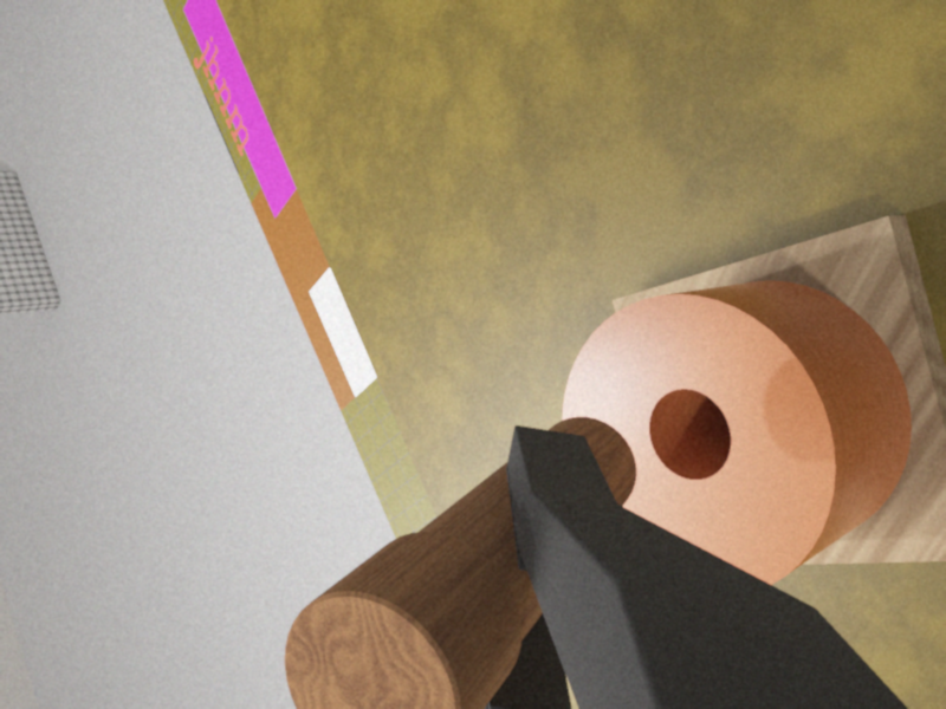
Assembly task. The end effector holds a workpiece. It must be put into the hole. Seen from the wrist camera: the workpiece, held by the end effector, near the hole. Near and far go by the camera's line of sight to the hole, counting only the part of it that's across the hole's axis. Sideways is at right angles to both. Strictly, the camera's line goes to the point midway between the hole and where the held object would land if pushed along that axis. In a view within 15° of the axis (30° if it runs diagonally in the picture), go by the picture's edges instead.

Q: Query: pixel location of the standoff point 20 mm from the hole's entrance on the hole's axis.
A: (641, 451)
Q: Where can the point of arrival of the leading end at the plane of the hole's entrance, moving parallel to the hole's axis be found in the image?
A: (676, 432)
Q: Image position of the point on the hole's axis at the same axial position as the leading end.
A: (601, 466)
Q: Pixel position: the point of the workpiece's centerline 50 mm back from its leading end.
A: (498, 555)
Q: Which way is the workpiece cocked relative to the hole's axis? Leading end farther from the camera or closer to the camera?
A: farther
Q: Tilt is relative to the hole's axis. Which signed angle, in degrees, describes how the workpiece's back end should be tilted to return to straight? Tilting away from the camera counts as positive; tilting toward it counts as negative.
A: +17.5°
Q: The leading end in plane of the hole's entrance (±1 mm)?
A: no
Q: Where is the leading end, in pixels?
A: (588, 464)
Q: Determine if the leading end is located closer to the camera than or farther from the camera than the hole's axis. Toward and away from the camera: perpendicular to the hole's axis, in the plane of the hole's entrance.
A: farther
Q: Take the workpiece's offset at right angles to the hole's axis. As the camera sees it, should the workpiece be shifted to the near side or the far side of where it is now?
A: the near side
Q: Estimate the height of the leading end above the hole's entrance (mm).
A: 35.4 mm
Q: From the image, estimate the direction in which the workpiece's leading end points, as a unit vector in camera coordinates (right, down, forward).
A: [0.41, -0.19, 0.89]
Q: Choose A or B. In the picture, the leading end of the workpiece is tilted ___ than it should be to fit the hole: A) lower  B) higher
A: B
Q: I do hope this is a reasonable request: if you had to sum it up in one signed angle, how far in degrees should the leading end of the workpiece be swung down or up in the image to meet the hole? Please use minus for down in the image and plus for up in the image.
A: -10.5°
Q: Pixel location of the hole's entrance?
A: (688, 434)
